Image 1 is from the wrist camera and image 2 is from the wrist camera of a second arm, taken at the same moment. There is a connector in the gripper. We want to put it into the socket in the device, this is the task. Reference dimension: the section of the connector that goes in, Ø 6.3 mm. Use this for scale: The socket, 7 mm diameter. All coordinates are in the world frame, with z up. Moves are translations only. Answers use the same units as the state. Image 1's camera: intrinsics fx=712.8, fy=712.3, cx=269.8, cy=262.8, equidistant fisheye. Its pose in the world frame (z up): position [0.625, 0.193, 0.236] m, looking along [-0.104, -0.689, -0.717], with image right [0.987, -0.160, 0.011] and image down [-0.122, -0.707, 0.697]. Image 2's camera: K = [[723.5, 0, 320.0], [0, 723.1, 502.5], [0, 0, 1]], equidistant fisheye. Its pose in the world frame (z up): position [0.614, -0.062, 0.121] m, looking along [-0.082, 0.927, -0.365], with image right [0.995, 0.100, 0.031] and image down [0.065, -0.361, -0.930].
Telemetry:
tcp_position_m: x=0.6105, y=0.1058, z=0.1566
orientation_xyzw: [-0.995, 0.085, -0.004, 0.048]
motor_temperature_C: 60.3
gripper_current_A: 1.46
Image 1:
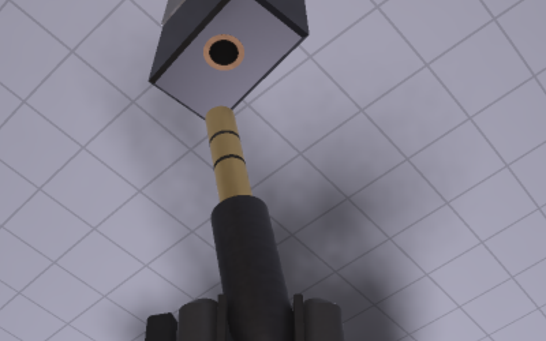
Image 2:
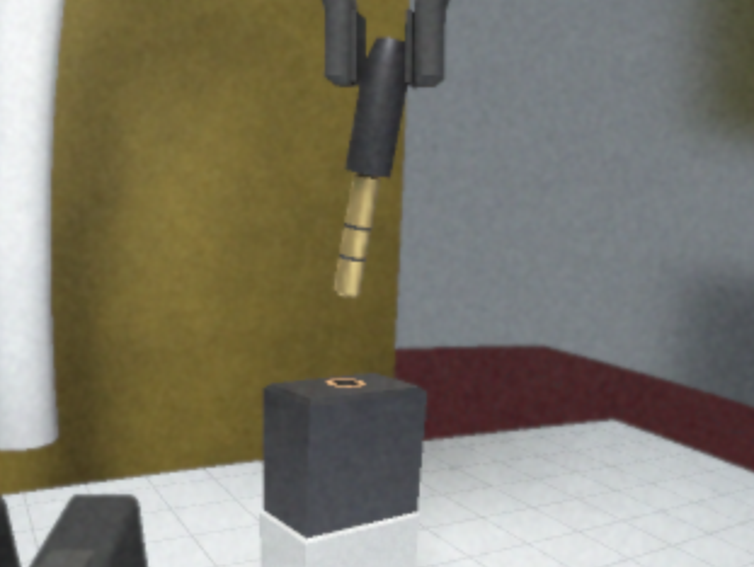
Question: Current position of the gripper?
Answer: x=0.6105, y=0.1058, z=0.1566
